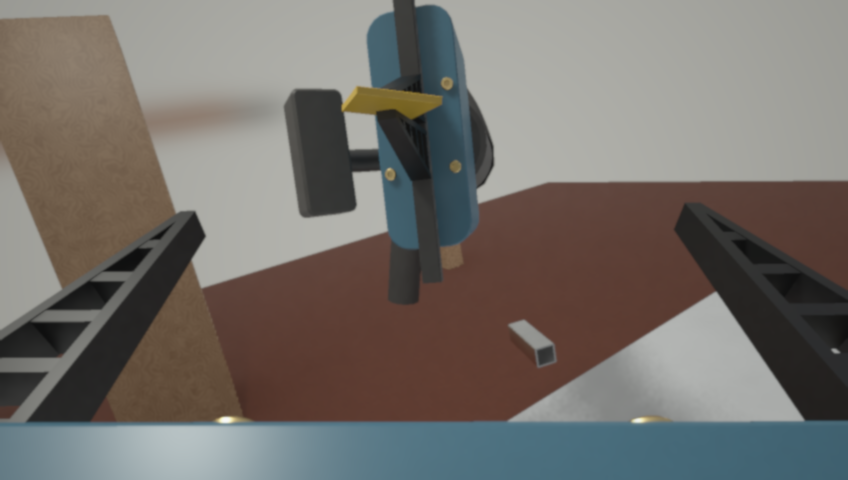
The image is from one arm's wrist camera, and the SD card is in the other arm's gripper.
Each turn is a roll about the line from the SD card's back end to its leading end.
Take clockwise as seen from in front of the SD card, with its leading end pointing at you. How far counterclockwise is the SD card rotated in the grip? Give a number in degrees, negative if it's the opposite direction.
-8
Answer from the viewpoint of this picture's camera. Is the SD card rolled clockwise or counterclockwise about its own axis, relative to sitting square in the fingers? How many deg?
8° clockwise
